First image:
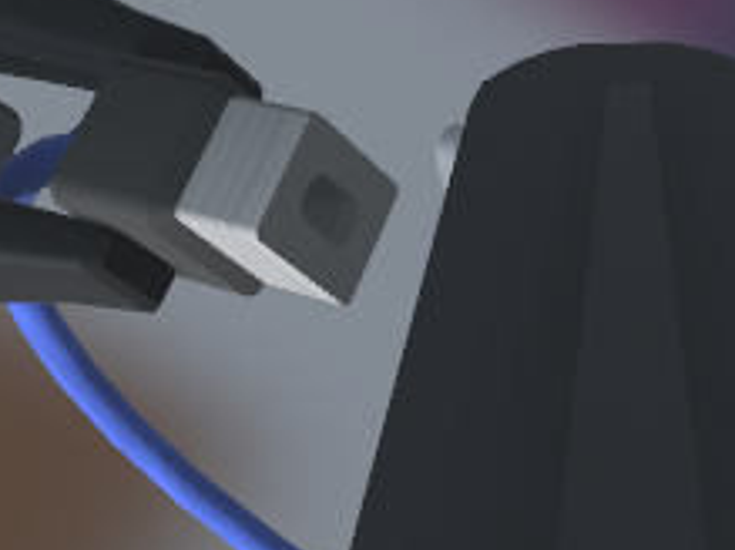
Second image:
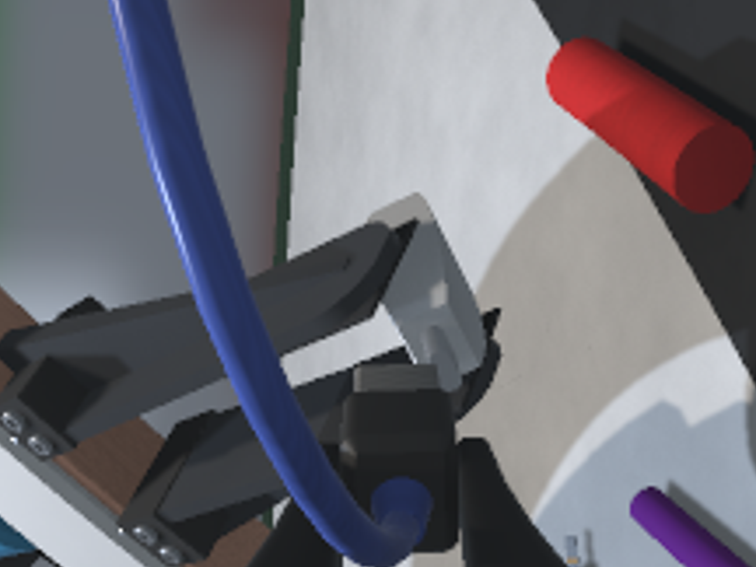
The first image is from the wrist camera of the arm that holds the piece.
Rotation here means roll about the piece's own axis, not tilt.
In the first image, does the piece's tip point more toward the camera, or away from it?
Away
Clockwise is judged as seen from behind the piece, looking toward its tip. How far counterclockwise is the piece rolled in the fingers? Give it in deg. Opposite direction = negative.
15
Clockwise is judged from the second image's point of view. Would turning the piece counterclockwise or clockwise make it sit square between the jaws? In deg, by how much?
Counterclockwise, 15°
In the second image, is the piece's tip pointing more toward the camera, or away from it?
Toward
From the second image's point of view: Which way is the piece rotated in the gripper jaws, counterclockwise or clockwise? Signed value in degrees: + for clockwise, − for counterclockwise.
15
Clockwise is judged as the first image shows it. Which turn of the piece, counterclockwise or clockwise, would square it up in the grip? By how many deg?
Clockwise, 15°
